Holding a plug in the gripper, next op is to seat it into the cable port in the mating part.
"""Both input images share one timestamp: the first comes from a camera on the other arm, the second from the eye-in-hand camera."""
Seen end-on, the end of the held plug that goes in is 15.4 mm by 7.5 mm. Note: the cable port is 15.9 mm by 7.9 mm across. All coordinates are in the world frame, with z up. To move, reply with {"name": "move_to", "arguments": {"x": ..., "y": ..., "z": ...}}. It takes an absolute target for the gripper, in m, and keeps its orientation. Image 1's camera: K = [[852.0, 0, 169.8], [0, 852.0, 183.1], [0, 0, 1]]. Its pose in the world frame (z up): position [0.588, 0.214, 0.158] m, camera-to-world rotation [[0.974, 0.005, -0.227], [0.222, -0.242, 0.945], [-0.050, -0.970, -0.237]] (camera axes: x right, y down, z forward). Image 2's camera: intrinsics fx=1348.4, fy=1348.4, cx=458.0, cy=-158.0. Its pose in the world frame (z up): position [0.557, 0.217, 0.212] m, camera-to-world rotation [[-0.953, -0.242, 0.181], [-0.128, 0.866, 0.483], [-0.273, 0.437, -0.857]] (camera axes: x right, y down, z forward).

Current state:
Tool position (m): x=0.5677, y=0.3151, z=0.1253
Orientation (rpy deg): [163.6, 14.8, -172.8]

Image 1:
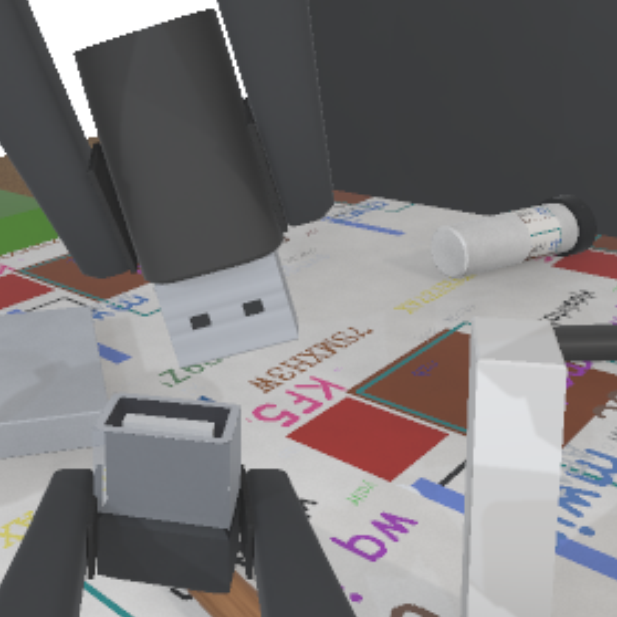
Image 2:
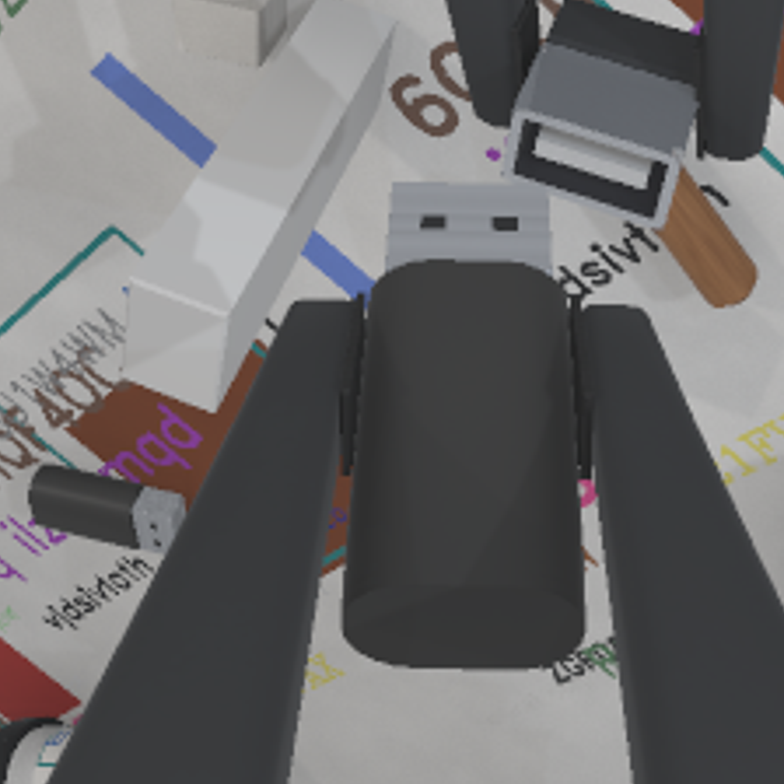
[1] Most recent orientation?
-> [163.6, 14.8, -172.8]
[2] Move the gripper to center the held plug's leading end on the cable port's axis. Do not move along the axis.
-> {"name": "move_to", "arguments": {"x": 0.5580, "y": 0.3157, "z": 0.1257}}
